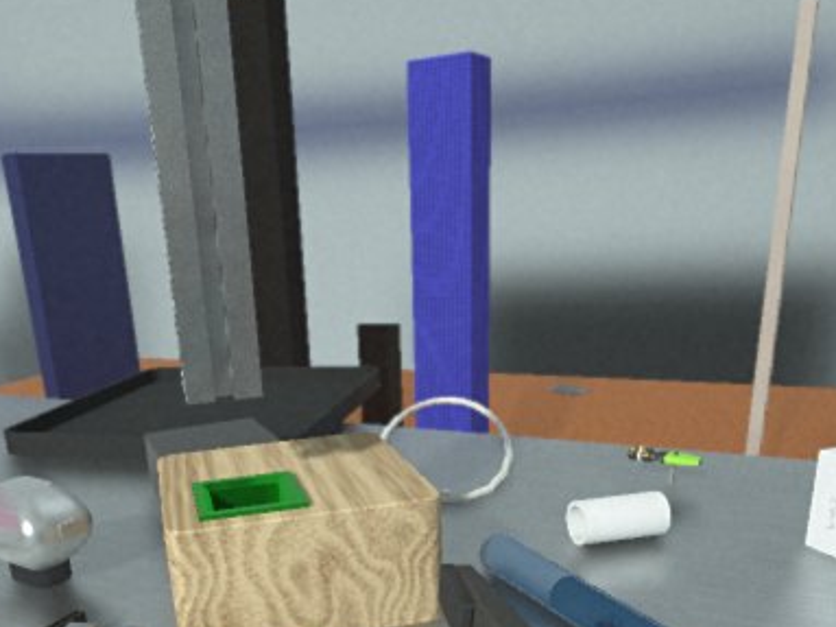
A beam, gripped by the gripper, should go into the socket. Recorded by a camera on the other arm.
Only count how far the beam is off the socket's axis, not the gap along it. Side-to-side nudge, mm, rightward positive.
4.3 mm
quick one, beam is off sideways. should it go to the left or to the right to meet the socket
to the right
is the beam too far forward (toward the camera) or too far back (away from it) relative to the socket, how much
too far back, 5.0 mm
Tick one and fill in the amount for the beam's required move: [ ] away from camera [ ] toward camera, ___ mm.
Toward camera, 5.0 mm
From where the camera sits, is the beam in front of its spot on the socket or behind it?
behind
